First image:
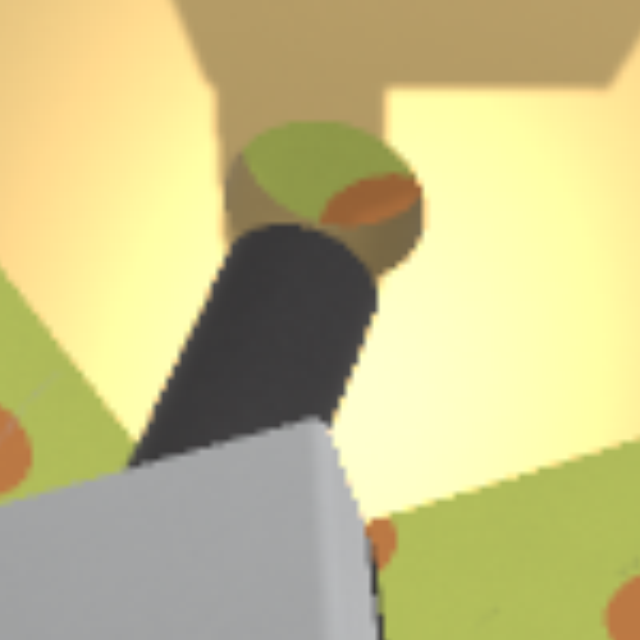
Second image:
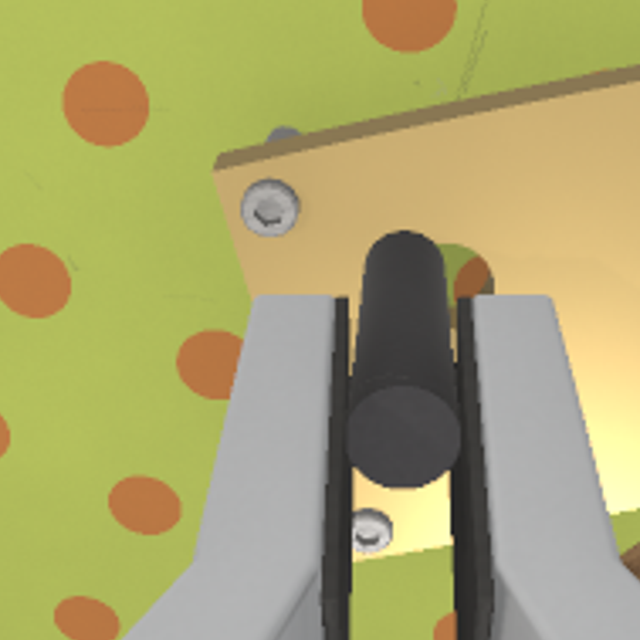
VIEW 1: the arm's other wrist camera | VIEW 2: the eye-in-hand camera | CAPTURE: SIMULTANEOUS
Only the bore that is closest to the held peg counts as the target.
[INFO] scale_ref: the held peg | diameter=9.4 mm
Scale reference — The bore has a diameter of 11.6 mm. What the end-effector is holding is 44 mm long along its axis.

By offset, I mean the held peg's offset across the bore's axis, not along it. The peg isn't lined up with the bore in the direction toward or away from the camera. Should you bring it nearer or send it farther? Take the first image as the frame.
Nearer
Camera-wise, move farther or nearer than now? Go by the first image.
Nearer
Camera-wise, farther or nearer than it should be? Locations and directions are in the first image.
Farther
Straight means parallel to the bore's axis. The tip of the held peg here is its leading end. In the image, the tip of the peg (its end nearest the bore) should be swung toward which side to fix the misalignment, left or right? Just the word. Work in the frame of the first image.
left
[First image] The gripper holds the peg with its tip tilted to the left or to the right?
The tip is tilted to the right.
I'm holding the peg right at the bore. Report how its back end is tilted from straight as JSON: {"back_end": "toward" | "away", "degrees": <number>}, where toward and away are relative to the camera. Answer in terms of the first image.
{"back_end": "away", "degrees": 4.6}
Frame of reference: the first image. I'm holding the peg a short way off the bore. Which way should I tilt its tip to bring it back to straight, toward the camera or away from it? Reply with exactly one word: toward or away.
away
